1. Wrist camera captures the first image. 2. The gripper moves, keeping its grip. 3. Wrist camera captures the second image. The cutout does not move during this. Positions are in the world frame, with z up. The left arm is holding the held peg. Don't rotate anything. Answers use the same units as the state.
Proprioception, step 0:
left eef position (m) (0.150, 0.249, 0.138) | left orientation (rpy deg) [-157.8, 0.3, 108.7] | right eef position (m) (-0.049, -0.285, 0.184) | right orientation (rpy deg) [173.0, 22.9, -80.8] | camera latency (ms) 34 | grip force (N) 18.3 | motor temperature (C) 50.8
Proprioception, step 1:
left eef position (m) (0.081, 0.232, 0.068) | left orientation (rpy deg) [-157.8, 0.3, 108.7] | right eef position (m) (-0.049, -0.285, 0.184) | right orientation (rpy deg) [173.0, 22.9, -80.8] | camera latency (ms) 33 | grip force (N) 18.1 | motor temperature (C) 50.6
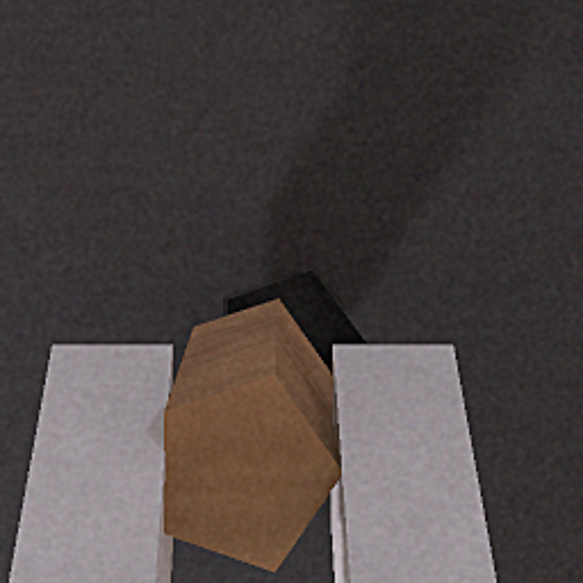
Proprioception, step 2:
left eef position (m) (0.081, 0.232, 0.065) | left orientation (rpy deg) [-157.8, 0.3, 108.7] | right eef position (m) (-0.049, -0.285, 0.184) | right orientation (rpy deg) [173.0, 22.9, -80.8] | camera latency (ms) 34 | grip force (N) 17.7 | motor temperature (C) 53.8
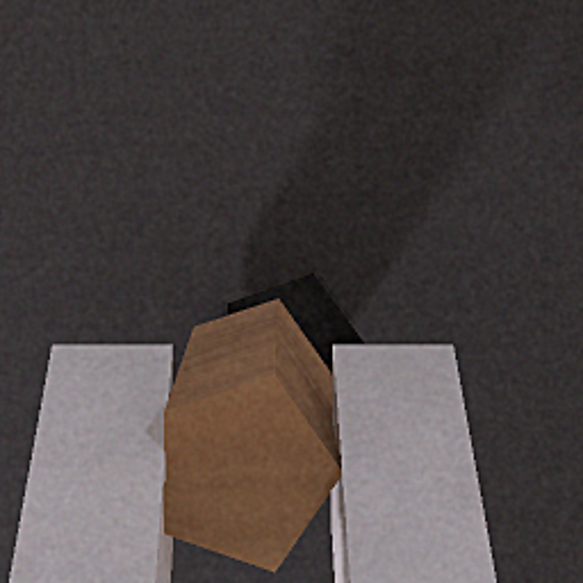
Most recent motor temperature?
53.8 C
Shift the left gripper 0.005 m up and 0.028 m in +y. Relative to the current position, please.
(0.000, 0.028, 0.005)
